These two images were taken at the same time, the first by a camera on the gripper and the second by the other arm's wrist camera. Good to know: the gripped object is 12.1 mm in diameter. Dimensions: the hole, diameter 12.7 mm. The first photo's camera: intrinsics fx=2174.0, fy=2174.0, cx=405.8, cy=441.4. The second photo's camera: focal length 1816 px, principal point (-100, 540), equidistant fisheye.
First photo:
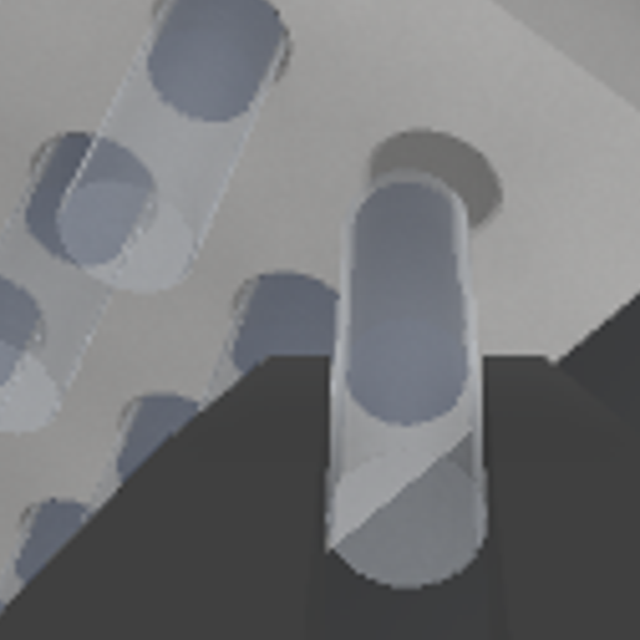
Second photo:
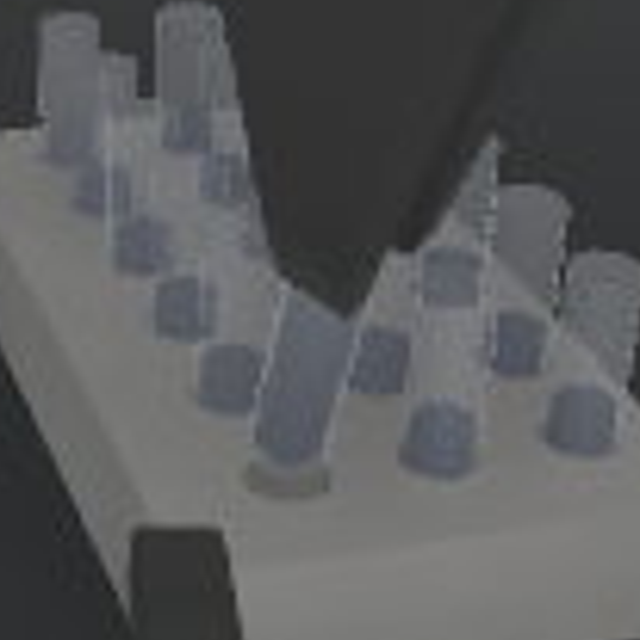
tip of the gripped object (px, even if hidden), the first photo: (406, 224)
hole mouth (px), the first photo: (431, 187)
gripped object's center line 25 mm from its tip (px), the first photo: (406, 343)
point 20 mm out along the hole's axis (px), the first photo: (387, 323)
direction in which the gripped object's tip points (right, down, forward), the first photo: [0.00, -0.50, 0.86]
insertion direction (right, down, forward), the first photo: [0.21, -0.70, 0.68]
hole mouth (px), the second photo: (287, 476)
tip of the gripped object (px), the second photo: (286, 445)
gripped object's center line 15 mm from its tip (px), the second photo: (304, 381)
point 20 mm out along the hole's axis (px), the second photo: (296, 360)
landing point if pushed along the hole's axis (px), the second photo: (285, 467)
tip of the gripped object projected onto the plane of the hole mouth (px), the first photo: (414, 198)
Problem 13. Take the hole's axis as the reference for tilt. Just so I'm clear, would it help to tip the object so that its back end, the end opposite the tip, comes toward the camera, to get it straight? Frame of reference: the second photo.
No
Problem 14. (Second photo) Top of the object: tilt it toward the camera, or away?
Away
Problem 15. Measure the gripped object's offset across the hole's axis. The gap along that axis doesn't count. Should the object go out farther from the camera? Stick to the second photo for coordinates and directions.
No
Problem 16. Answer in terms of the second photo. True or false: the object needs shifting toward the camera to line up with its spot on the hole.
True
